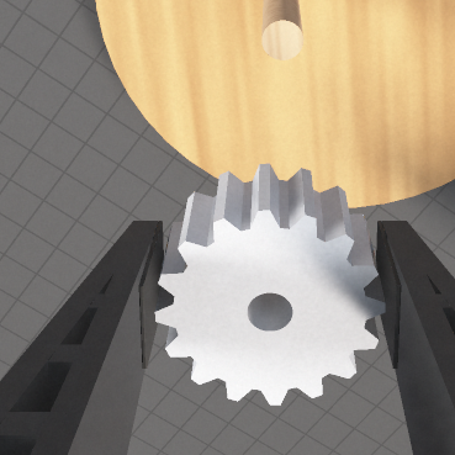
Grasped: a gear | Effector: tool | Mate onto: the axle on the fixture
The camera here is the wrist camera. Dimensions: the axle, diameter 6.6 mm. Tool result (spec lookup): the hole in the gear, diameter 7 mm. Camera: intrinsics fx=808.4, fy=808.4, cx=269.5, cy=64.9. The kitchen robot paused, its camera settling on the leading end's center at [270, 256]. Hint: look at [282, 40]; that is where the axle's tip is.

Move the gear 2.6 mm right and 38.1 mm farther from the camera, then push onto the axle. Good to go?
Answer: No. That move goes the wrong way. Move the gear 2.6 mm right and 38.1 mm closer to the camera. Then push it straight on.
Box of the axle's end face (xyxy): [261, 20, 303, 60]
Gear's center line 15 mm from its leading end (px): [269, 311]
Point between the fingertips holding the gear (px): [270, 257]
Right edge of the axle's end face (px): [303, 40]
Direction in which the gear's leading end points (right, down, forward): [0.00, -0.33, 0.94]
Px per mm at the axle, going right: 6.3
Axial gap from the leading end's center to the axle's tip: 2.3 mm
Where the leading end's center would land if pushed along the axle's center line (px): [270, 249]
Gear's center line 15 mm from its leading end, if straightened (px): [269, 311]
